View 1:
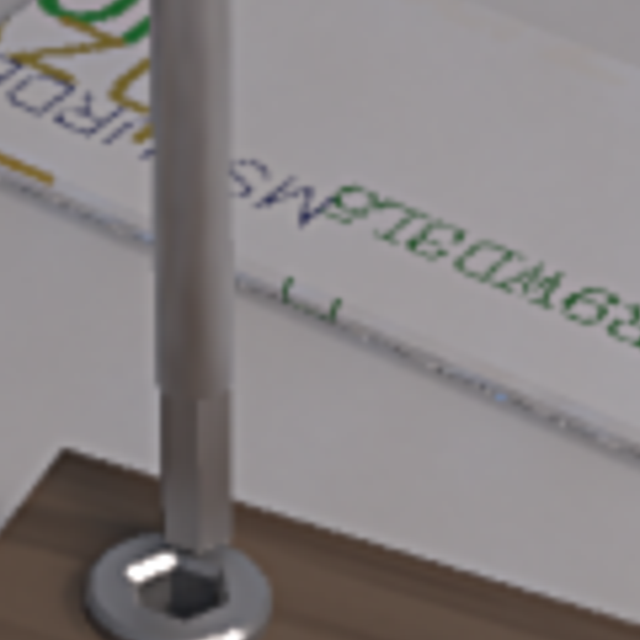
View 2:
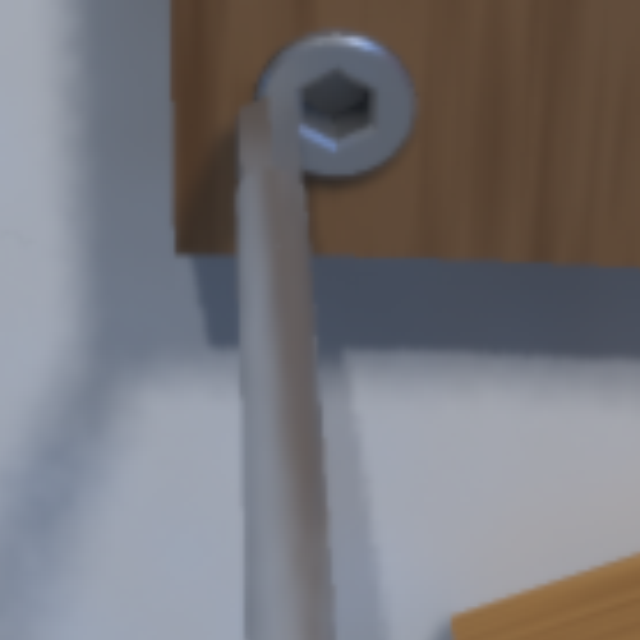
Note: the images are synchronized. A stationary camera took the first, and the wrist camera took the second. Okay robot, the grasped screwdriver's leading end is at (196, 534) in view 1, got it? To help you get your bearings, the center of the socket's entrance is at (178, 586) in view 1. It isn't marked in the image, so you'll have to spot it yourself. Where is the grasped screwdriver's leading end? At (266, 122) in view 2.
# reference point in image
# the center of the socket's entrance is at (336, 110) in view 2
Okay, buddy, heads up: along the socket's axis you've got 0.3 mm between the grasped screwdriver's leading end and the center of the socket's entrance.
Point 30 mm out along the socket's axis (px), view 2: (368, 321)
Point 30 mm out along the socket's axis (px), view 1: (222, 112)
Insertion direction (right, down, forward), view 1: [0.00, 0.78, 0.63]
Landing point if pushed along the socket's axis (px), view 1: (196, 538)
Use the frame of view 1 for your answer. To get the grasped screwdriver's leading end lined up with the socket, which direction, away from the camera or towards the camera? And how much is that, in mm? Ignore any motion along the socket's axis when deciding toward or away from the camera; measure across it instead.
Towards, 4.3 mm
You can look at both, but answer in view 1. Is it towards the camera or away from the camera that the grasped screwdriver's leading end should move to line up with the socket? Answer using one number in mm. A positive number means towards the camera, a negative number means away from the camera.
+4.3
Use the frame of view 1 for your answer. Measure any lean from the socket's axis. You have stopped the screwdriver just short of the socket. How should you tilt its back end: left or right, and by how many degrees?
Right, 5°
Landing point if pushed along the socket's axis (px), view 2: (266, 120)
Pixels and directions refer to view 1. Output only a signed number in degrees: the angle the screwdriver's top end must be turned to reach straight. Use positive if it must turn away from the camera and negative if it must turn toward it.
-2
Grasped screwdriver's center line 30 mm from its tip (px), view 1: (190, 48)
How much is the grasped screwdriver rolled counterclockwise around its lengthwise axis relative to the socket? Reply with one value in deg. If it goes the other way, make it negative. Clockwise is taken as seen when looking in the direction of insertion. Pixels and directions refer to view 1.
-3
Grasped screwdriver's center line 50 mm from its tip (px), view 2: (289, 619)
